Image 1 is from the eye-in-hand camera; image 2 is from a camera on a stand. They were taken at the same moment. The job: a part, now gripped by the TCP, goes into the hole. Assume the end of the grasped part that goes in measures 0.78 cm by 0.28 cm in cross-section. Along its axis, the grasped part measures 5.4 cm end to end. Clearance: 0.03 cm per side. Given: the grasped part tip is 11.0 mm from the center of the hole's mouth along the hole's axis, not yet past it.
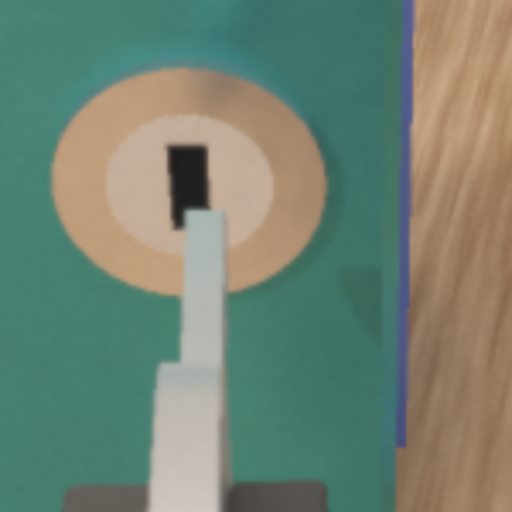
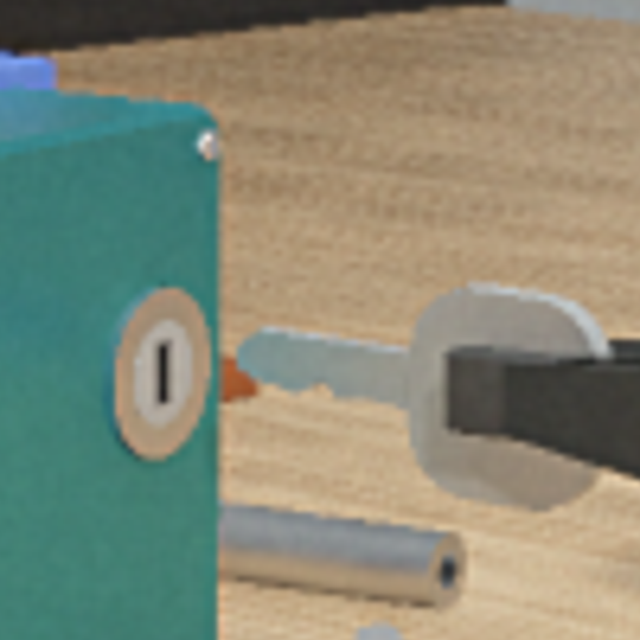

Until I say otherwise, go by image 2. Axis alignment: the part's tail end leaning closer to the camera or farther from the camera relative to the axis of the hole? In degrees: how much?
Farther, 1°
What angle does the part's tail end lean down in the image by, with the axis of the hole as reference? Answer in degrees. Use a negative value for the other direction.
2
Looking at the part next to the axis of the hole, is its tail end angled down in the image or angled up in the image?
Down
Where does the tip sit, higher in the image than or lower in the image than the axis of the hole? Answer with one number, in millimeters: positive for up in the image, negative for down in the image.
4
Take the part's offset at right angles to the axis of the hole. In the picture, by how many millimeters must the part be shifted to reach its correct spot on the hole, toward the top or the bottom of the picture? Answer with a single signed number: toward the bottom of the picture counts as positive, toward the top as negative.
+4 mm
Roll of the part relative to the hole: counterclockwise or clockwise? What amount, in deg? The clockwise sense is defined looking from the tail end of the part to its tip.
0°
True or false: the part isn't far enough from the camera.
False
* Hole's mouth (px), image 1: (189, 187)
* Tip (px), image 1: (208, 228)
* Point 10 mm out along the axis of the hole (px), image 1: (185, 257)
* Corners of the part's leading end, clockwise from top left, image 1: (189, 216), (225, 215), (227, 240), (191, 241)
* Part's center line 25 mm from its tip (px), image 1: (202, 448)
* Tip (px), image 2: (241, 354)
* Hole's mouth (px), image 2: (163, 373)
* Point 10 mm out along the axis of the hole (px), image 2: (226, 381)
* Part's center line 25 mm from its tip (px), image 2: (406, 380)
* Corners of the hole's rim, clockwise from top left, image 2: (156, 343), (170, 339), (170, 402), (155, 406)
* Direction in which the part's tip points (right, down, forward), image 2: [-0.88, -0.10, 0.46]
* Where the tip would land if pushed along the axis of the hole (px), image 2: (172, 345)
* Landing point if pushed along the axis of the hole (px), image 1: (212, 152)
